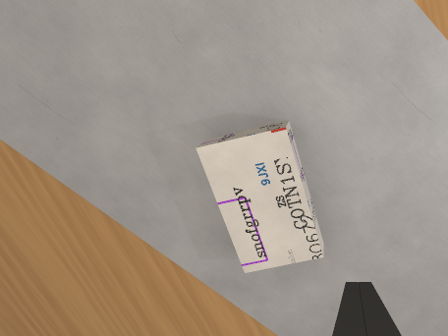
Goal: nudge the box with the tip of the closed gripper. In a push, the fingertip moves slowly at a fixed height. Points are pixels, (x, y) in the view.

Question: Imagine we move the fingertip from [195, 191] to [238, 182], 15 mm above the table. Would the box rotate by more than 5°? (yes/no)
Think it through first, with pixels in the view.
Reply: In the view, it goes mostly right.
The center of mass is at [265, 200].
The push's line passes above the center of mass.
Pushing right, above the center of mass, turns it clockwise.
Answer: yes
